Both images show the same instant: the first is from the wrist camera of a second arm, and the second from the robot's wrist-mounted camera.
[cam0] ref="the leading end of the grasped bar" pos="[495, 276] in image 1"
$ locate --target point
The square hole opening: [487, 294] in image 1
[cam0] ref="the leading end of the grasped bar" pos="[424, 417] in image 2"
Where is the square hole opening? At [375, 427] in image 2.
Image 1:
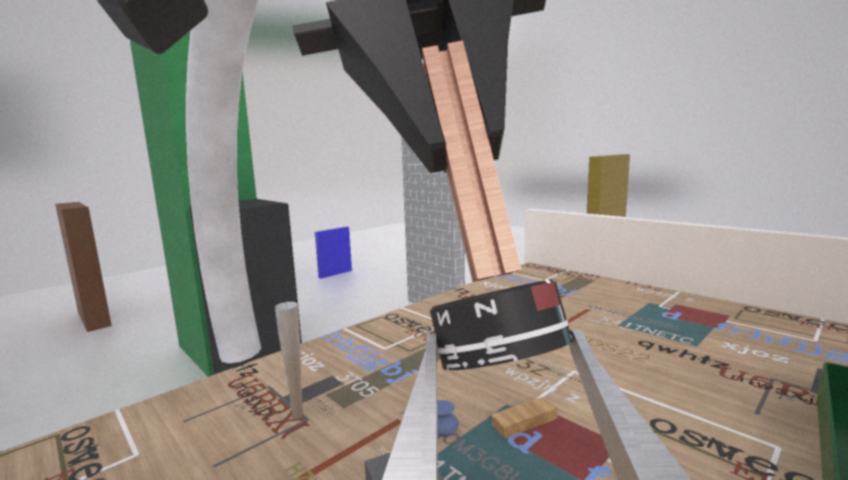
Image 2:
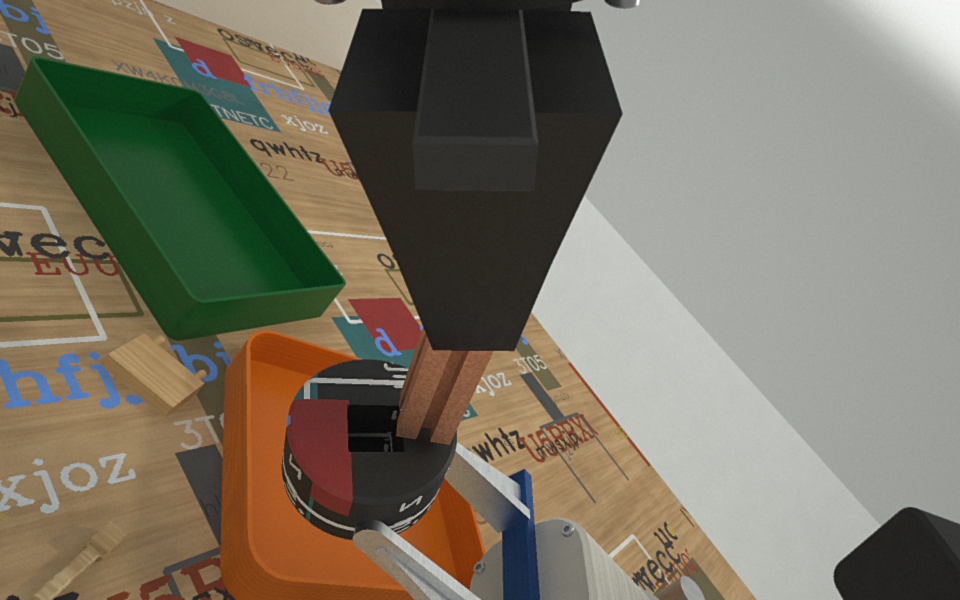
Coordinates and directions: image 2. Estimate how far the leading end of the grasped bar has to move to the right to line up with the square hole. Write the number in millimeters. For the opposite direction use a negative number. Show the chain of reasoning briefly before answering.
Tip at [424, 417], square hole at [375, 427]
Gap along the axis ≈ 5.2 mm
Pushed straight in, it lands at [420, 427]
Its miss has a component of 43.2 px to the right
Scale that way ≈ 3.54 px/mm
Offset = 43.2 / 3.54 = 12.2 mm
=> -12.2

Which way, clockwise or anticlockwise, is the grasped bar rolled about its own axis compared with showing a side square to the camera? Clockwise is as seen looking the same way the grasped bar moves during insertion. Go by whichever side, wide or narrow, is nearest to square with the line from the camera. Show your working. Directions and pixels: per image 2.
Across its tip, its midline runs from [398, 413] to [450, 422]
Square to the camera, that would run from [399, 407] to [449, 427]
So it's rolled about 15° anticlockwise
=> Anticlockwise

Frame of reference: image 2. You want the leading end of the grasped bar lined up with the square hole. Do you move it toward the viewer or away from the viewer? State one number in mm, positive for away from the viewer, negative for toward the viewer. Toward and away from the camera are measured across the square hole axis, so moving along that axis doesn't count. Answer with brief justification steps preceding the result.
Image 2: tip at [424, 417], square hole at [375, 427]
Image 1: tip at [495, 276], square hole at [487, 294]
Let g be the gap along the axis, d the offset away from image 2's camera, and s the offset to the right in image 2
s ≈ 12.2 mm
In image 2 it looks 6.2 mm out along the axis: 0.56 g + 0.83 d - 0.05 s = 6.2
In image 1 it looks 5.5 mm out along the axis: 1.0 g + 0.02 s = 5.5
Solving: g = 5.3 mm, d = 4.7 mm
=> -4.7

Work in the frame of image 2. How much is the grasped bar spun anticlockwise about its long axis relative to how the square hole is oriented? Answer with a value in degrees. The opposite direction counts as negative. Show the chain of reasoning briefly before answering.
Across its tip, its midline runs from [398, 413] to [450, 422]
Matched to the square hole, that would run from [398, 417] to [450, 418]
So it's rolled about 10° clockwise
=> -10

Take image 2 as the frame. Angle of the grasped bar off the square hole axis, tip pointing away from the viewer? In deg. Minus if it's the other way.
0

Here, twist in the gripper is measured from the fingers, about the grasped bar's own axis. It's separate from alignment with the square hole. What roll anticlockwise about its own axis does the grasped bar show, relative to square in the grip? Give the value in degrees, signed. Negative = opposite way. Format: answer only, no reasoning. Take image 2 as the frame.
0

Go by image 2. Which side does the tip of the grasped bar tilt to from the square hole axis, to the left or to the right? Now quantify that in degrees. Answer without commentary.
1 degree left
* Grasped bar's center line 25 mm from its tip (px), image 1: [478, 207]
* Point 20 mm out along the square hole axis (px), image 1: [474, 243]
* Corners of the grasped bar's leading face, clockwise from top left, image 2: [400, 391], [451, 400], [449, 444], [395, 435]
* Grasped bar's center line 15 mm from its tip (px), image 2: [437, 385]
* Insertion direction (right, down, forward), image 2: [-0.27, 0.69, 0.68]
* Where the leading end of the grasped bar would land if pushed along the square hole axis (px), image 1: [499, 290]

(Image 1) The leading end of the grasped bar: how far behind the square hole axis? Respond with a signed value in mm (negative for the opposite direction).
-12.2

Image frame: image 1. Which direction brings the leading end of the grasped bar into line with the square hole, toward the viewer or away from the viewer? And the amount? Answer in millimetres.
12.2 mm away
